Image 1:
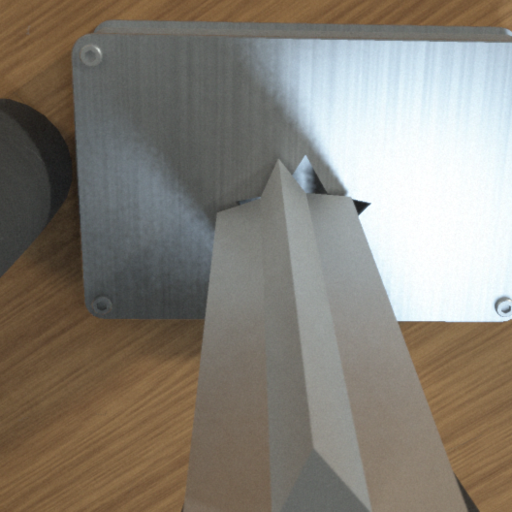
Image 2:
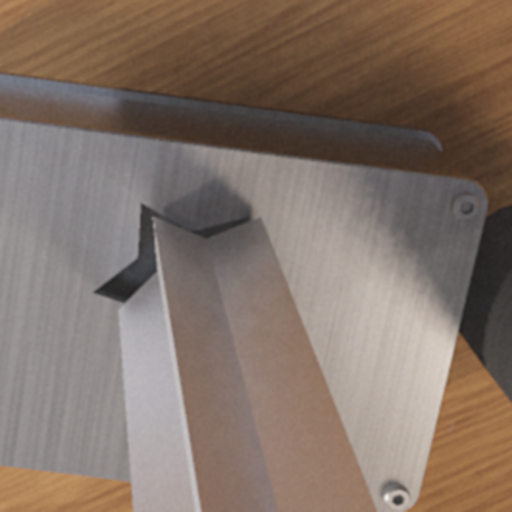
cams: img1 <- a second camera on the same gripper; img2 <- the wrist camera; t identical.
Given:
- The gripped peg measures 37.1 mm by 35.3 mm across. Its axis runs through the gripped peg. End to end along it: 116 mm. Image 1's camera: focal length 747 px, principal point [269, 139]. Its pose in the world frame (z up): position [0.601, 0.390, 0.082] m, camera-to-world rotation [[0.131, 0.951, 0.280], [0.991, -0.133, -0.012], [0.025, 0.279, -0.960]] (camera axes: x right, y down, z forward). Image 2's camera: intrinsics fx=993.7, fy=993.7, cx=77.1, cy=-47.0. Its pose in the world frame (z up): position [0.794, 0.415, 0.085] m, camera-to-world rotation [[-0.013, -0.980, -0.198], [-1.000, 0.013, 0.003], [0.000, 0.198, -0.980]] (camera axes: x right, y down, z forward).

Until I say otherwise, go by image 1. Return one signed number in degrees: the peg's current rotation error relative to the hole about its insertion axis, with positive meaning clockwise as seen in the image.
-8
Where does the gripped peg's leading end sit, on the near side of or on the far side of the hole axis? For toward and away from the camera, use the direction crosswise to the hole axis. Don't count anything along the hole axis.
Near side
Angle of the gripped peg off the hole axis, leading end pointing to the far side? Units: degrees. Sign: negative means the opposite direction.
0
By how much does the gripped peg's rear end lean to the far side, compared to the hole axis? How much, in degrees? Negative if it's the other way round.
0
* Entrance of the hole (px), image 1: [303, 222]
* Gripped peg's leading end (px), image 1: [286, 224]
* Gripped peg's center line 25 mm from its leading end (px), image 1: [291, 264]
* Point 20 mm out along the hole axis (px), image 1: [308, 253]
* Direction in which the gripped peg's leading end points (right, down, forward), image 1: [-0.03, -0.28, 0.96]
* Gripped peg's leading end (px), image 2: [205, 284]
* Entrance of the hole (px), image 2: [182, 278]
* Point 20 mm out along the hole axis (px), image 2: [193, 330]
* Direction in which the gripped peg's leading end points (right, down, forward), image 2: [0.00, -0.20, 0.98]
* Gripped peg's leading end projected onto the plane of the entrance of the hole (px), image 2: [204, 280]
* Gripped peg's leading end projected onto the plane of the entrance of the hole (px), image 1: [286, 222]
